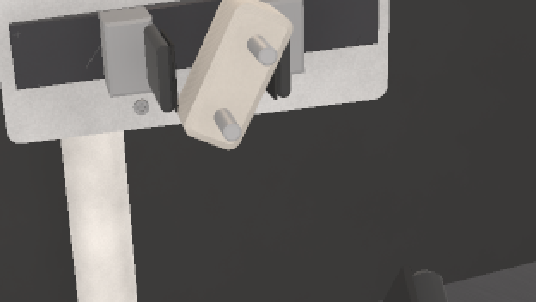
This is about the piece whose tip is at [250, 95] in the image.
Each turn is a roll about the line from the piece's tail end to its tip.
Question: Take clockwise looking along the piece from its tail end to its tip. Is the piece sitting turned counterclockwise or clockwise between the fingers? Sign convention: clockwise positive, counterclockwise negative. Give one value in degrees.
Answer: -28
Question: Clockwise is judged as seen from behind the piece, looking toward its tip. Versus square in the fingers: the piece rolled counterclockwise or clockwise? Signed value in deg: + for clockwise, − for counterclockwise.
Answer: -28
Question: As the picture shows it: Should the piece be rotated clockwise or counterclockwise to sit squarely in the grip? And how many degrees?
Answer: Counterclockwise, 28 degrees
